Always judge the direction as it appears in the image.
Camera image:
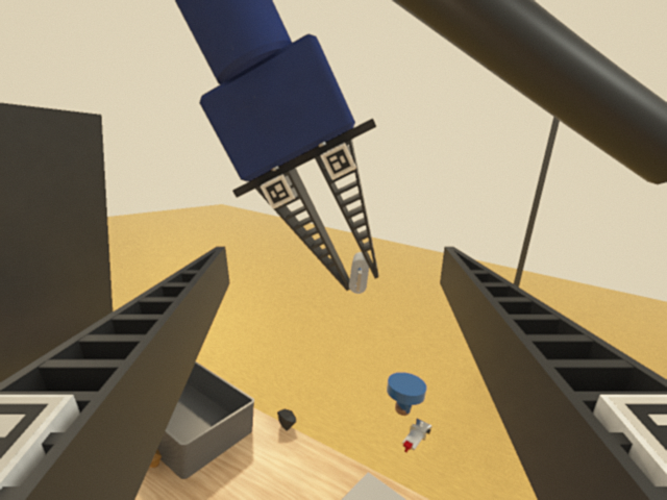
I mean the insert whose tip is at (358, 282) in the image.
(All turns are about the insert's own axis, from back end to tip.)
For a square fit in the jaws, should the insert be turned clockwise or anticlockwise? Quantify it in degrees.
32° anticlockwise
